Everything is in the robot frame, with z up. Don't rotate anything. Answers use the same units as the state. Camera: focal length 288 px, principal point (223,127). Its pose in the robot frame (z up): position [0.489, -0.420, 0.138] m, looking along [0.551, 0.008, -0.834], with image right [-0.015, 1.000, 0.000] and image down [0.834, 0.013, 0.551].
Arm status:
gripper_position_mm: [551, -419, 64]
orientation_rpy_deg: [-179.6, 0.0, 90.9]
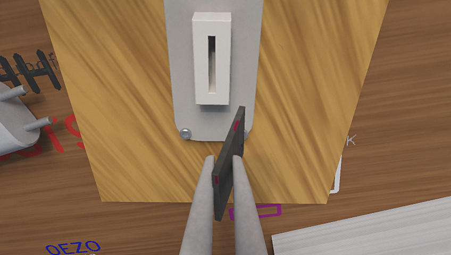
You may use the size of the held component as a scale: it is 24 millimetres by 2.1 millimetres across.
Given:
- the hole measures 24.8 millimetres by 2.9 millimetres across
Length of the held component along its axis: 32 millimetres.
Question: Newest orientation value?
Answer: [-179.6, 0.0, 90.9]
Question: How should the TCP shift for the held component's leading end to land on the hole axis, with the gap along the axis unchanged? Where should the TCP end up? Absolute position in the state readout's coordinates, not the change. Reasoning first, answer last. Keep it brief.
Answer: Now at [551, -419, 64]
Move by [-16, -12, 0]
x: 551 - 16 = 535
y: -419 - 12 = -431
z: 64 + 0 = 64
Answer: [535, -431, 64]
